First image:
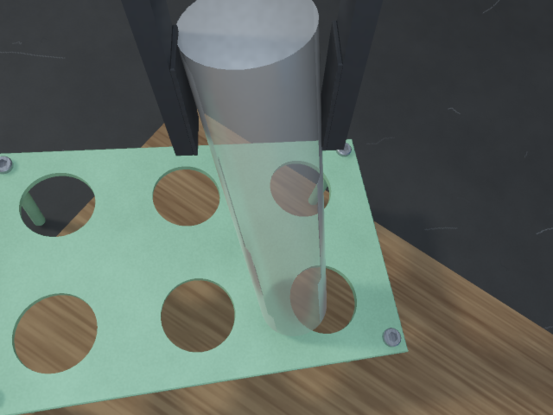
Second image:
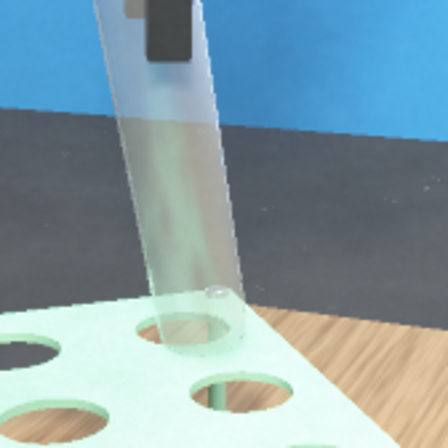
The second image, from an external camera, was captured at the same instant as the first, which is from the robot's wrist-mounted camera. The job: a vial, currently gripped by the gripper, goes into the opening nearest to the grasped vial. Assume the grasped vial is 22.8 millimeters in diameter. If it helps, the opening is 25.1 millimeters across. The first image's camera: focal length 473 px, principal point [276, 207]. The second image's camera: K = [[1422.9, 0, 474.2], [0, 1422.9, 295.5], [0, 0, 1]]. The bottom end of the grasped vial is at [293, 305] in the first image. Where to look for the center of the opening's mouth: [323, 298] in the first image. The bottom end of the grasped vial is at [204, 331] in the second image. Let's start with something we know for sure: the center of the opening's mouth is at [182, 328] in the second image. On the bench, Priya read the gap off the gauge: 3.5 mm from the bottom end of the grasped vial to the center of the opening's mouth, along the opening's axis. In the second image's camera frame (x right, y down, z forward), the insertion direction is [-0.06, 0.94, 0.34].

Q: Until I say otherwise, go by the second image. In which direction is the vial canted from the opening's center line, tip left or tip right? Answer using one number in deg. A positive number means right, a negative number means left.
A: 7
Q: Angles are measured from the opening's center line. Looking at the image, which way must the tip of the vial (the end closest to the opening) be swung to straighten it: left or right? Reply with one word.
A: left
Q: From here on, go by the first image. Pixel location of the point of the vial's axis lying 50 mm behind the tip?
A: [280, 227]
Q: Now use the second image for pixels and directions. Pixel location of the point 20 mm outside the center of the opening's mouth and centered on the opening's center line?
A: [181, 257]
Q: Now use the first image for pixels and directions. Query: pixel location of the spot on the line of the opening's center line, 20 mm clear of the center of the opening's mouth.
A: [340, 283]
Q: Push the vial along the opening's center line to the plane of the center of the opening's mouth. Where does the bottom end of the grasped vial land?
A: [291, 307]
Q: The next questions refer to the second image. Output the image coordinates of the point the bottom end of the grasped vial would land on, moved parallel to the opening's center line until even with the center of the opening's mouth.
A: [204, 343]
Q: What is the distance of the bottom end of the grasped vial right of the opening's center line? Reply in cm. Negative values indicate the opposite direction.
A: 0.56
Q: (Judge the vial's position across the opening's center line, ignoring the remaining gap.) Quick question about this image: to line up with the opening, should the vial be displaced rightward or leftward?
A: It should be displaced leftward.
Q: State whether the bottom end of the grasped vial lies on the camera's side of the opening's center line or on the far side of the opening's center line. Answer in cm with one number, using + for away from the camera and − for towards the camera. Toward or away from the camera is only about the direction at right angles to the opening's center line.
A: -1.12
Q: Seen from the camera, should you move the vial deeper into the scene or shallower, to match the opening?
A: Deeper
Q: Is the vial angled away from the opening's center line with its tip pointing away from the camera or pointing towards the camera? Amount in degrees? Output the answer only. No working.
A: away, 18 degrees
